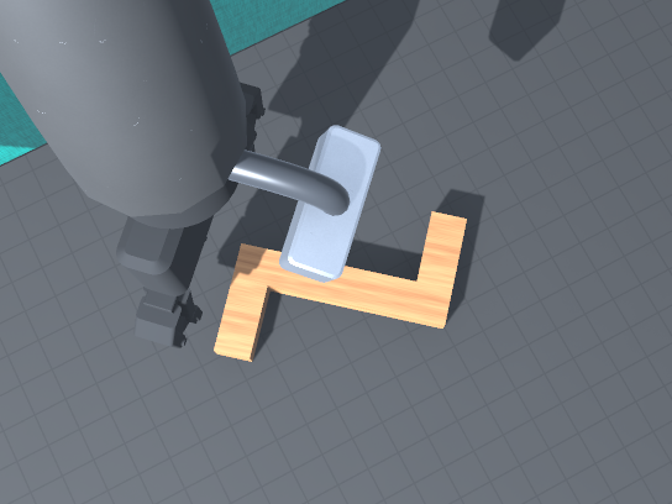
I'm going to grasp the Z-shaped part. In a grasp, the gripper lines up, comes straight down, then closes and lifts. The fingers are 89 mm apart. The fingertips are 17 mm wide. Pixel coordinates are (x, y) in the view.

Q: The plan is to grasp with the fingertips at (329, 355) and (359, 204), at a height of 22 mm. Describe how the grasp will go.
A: The fingers miss it, and close on air.
